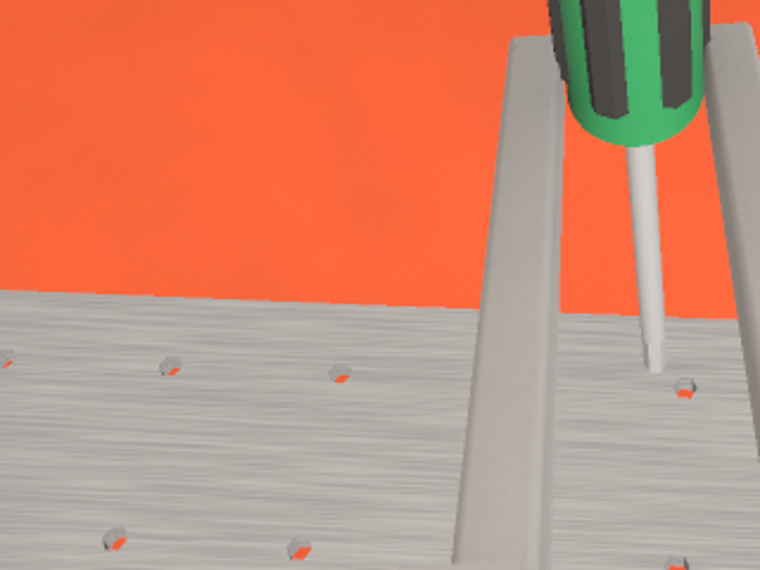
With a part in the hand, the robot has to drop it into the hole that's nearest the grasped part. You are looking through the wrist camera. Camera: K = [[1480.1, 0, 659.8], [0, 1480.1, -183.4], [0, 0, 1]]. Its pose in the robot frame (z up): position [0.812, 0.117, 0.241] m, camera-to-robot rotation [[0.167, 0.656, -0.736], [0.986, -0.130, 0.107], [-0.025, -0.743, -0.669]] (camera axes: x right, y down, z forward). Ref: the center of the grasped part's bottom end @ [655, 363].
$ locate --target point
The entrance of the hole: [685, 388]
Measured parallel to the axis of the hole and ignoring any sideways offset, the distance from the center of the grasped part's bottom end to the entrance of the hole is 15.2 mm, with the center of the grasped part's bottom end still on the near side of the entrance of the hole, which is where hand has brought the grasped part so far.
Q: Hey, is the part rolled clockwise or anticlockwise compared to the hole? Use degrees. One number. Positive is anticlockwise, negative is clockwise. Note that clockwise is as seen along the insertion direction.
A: 7
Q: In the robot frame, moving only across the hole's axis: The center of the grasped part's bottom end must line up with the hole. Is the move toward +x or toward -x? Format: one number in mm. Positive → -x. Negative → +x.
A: 2.5
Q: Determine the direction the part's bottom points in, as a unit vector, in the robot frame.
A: [-0.01, 0.01, -1.00]
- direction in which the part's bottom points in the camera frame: [0.03, 0.73, 0.68]
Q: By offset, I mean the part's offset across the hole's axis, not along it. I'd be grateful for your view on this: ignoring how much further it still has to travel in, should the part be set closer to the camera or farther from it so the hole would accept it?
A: farther
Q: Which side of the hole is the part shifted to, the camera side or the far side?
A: The camera side, 3.2 mm.
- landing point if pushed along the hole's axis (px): [658, 406]
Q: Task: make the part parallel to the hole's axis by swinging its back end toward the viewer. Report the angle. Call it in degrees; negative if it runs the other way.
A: -1
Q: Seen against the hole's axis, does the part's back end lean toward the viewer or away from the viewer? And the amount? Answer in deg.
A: toward, 1 deg
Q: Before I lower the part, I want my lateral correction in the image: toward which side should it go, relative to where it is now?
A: The right.
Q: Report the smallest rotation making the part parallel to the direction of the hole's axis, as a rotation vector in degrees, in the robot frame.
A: [-1, -1, 0]
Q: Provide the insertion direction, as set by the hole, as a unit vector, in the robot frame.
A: [0.00, 0.00, -1.00]
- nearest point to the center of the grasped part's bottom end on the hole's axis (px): [683, 344]
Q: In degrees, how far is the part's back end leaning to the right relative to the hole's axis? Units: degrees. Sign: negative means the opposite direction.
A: -1
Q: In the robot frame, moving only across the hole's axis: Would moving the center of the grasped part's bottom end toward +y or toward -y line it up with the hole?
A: +y
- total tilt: 1 deg
